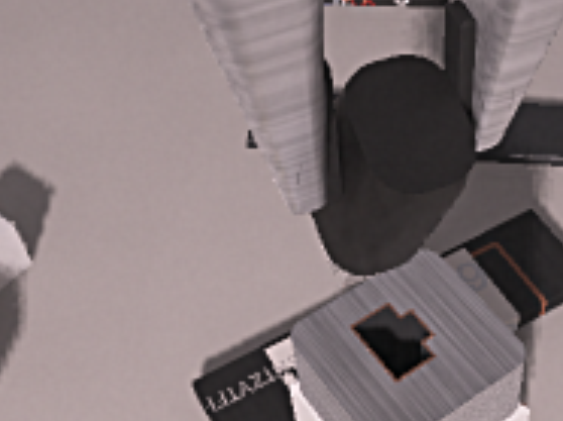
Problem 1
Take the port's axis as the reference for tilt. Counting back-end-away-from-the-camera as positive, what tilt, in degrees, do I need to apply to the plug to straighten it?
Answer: 19.9 degrees

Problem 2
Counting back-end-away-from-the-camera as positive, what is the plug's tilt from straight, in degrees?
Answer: -19.9 degrees

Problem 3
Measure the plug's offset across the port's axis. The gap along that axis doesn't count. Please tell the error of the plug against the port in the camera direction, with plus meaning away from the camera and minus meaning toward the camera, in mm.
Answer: +7 mm

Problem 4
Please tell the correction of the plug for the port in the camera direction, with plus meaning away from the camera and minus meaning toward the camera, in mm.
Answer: -7 mm

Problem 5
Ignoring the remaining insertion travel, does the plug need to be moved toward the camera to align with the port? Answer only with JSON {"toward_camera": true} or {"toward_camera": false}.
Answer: {"toward_camera": true}

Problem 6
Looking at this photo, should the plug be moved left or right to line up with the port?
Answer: It should be moved right.

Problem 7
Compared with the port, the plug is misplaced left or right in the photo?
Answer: Left

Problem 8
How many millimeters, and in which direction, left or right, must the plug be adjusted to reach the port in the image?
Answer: 6 mm, right

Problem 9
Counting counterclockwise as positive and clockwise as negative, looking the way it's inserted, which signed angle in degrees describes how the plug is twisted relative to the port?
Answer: -11.9°

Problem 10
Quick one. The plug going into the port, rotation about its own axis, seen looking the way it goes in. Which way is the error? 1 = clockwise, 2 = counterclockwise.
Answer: 1

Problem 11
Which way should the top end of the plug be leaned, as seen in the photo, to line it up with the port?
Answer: Left

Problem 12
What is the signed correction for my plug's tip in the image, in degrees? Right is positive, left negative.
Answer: 11.4°

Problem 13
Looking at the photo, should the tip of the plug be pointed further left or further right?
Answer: It should be pointed further right.
